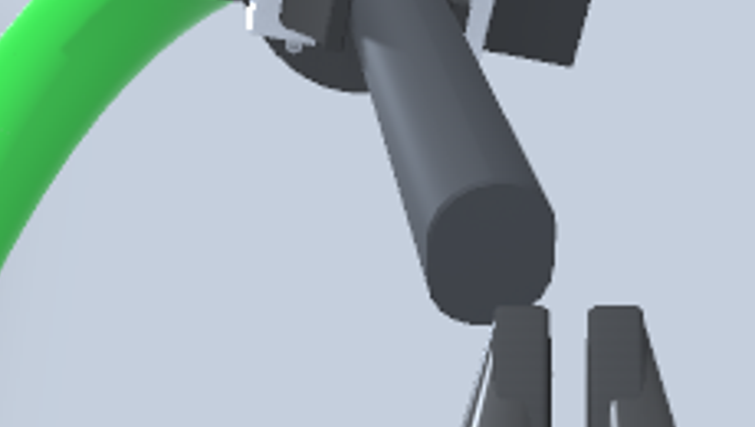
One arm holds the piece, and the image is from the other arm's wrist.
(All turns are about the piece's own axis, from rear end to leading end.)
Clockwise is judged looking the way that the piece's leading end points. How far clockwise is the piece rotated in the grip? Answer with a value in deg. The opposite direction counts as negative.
15
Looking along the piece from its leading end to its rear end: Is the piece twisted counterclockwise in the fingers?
Yes
